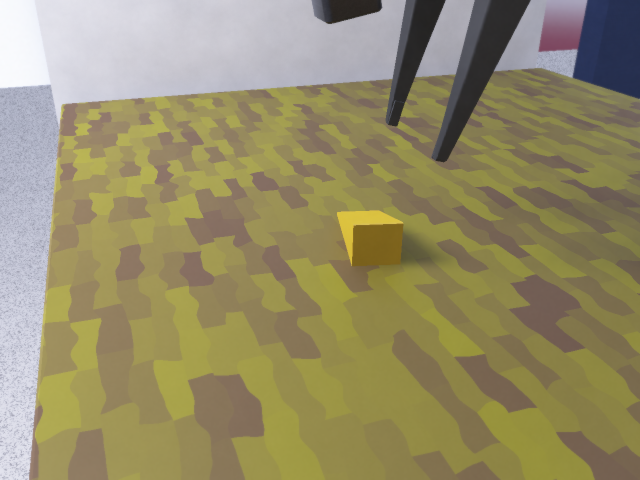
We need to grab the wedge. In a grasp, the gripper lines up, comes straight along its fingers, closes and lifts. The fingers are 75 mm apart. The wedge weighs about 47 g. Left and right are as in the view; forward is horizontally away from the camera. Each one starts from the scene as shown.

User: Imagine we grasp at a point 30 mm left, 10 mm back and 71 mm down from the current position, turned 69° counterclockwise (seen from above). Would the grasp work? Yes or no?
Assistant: Yes

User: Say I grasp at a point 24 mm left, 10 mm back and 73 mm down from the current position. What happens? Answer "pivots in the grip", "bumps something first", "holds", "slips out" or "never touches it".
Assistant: bumps something first

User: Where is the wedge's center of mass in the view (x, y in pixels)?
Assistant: [369, 231]
